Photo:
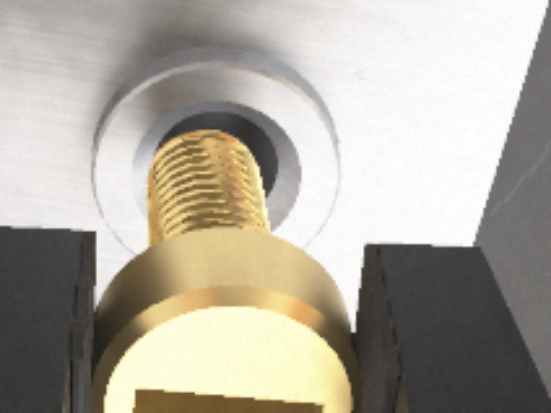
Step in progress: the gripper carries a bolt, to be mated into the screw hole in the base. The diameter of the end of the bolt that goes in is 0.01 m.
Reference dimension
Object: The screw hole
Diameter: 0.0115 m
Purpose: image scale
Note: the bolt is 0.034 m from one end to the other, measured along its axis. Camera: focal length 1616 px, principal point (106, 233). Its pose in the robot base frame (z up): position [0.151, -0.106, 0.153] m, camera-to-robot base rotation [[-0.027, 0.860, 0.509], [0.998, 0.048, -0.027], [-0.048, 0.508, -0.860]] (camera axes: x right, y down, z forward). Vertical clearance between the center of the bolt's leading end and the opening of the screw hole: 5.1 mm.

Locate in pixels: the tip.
(202, 177)

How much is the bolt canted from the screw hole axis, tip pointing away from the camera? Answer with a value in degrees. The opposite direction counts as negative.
0

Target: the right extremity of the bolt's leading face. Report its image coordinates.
(257, 175)

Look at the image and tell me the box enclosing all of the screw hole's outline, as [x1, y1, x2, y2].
[152, 121, 278, 232]

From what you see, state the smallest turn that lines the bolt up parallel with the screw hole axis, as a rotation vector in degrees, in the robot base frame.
[3, 1, 0]

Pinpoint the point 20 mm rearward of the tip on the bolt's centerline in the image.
(216, 300)

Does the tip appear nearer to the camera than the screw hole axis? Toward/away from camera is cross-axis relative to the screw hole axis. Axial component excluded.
Yes

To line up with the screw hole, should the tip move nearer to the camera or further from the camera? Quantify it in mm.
2.8 mm further

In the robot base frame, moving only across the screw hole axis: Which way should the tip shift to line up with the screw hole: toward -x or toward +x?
+x

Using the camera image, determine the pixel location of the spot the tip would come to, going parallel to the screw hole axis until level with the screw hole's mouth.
(202, 150)

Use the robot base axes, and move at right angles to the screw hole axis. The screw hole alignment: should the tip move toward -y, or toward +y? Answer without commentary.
+y

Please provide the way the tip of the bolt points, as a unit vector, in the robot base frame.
[0.01, -0.05, -1.00]

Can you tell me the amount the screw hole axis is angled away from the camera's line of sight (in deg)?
29

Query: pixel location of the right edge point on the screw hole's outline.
(279, 176)

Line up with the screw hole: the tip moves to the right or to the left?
Right

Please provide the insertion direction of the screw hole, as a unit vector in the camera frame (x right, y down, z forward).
[0.05, -0.51, 0.86]

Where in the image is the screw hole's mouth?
(215, 177)
